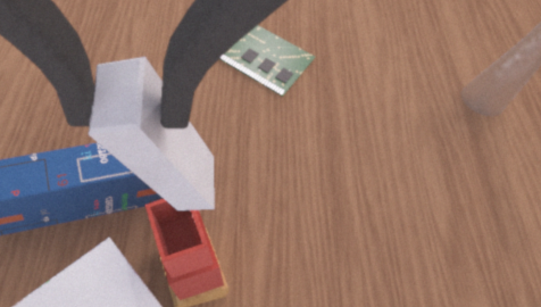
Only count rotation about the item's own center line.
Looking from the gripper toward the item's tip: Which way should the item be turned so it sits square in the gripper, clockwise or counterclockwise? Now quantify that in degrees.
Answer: 1.8° counterclockwise
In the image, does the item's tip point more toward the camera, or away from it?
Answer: away
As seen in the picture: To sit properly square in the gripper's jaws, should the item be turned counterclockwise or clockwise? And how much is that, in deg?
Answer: 1.8° counterclockwise
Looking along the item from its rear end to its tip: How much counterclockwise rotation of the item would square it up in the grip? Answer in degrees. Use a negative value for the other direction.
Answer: 1.8
